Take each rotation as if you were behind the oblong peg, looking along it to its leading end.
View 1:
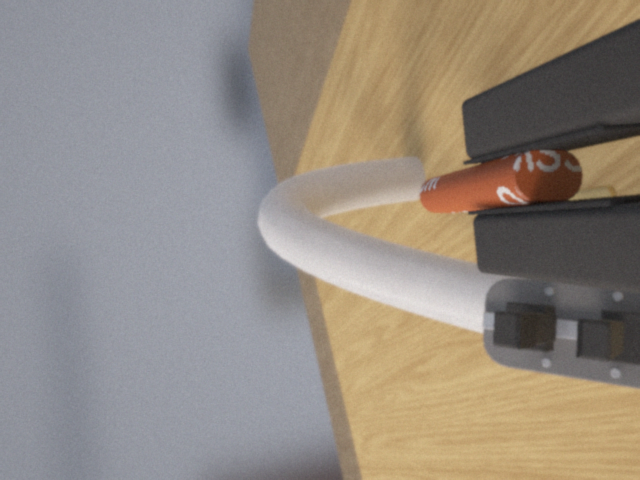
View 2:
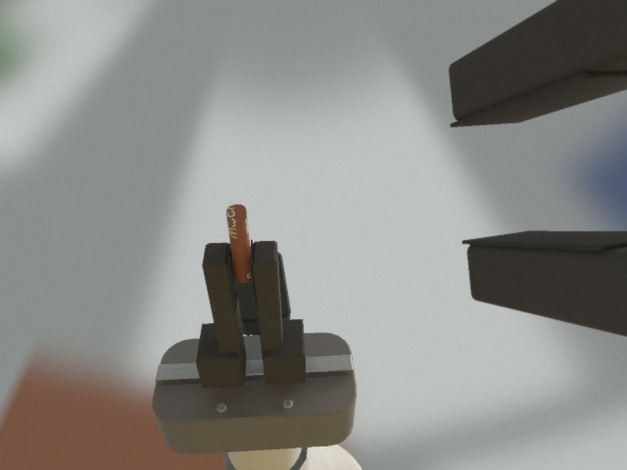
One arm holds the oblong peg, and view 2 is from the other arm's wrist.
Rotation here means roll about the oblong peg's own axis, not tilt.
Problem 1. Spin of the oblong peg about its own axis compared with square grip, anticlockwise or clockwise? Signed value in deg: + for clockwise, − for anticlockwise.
5
